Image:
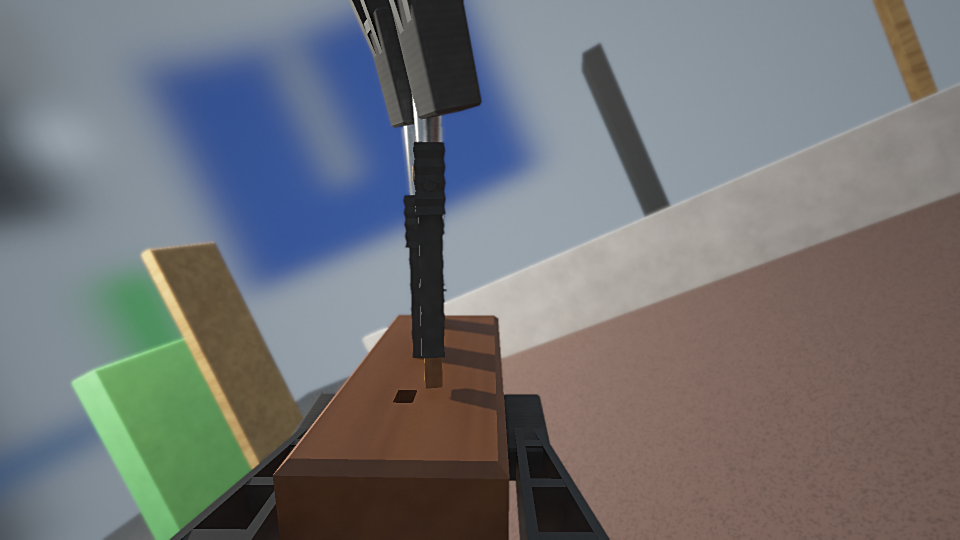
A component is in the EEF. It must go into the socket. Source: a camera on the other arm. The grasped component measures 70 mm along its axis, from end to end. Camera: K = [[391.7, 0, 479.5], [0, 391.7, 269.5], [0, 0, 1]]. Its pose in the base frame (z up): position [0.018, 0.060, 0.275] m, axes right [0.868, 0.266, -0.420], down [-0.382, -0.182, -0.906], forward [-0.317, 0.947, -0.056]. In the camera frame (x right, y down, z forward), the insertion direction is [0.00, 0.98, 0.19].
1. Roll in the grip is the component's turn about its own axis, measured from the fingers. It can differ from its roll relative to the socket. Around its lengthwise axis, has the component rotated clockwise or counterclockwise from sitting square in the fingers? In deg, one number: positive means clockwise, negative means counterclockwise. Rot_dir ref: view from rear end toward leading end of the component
19
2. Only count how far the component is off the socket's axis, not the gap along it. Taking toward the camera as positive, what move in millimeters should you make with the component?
2.4 mm
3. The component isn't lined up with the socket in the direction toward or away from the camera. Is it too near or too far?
Too far
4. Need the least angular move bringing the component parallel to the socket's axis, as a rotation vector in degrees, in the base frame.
[-2, -1, 1]
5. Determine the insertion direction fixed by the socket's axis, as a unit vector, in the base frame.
[-0.43, 0.00, -0.90]
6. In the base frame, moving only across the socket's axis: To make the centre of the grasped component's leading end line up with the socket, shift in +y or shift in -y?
-y
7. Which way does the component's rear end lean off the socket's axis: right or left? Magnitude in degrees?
0°
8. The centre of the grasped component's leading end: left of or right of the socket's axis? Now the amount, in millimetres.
right, 6.1 mm
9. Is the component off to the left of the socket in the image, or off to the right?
It's off to the right.
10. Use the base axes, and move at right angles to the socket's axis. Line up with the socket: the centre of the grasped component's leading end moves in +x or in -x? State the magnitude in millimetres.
-x, 4.1 mm
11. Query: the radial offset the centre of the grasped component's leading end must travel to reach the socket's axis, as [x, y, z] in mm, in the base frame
[-4.1, -4.7, 1.9]
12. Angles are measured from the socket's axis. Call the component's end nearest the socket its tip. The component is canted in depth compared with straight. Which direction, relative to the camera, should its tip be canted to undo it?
Toward the camera
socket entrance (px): (405, 396)
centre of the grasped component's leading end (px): (433, 382)
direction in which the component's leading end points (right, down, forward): [-0.01, 0.97, 0.23]
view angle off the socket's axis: 62°
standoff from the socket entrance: 1.4 mm
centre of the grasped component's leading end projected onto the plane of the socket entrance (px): (433, 388)
